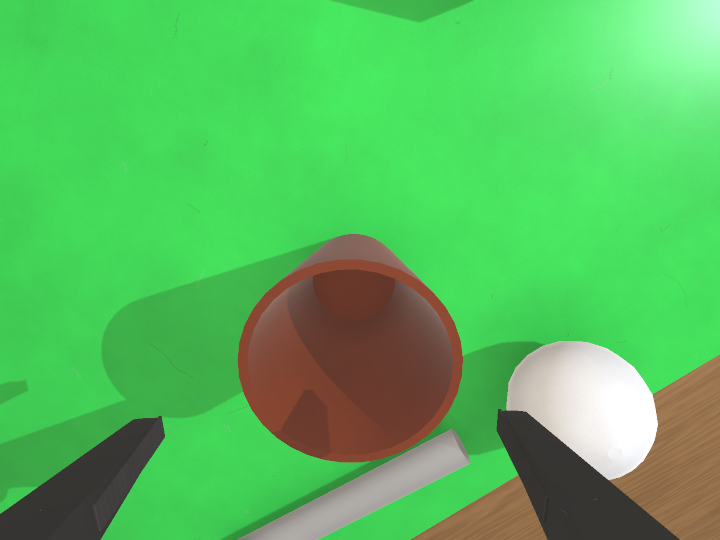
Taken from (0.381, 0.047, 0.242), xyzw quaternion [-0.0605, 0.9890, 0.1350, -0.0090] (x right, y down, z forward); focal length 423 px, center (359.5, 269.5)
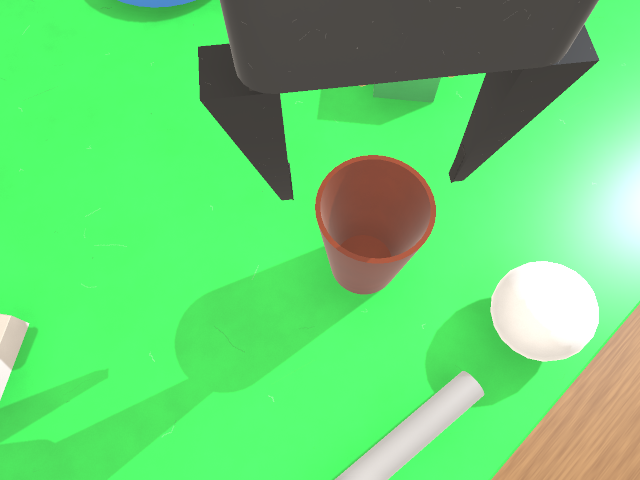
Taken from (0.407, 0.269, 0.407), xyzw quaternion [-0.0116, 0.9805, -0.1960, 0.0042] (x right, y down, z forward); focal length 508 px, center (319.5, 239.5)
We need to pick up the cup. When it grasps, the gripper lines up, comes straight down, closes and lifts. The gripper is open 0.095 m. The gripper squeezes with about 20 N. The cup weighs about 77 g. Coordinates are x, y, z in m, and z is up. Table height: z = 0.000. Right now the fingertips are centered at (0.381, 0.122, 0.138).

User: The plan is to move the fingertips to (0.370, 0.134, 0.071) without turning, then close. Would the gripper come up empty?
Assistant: No.

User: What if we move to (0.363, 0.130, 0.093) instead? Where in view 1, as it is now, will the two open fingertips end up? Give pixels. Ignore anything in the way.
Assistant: (258, 378) and (500, 373)

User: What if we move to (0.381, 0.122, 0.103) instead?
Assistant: (206, 366) and (467, 361)

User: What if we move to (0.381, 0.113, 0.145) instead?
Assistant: (152, 414) and (511, 407)

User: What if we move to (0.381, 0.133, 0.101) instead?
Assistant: (207, 389) and (460, 384)

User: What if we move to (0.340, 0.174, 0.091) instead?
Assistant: (307, 472) and (528, 467)

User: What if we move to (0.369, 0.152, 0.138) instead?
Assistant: (202, 515) and (514, 509)

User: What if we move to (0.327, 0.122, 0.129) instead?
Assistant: (349, 426) and (656, 420)

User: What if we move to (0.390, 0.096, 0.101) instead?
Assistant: (184, 295) and (453, 289)
